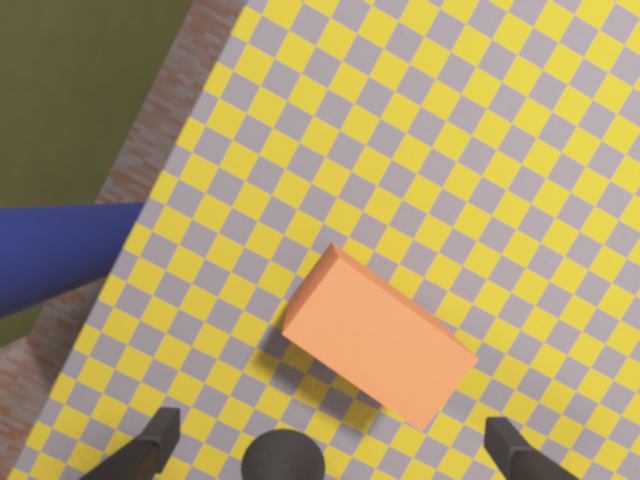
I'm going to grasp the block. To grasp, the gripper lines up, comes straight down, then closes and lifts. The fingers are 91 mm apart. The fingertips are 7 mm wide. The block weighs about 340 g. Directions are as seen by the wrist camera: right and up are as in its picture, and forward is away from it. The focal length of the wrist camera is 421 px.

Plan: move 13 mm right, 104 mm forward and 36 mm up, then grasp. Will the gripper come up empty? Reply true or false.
true

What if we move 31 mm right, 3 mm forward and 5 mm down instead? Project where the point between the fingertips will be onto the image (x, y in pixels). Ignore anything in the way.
[436, 439]

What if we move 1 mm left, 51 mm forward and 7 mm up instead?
[326, 357]

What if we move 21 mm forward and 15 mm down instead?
[331, 442]

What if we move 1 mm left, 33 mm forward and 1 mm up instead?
[328, 384]

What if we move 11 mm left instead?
[297, 427]

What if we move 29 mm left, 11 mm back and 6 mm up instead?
[228, 423]

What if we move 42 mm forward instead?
[330, 381]

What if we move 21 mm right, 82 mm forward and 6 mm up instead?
[370, 342]
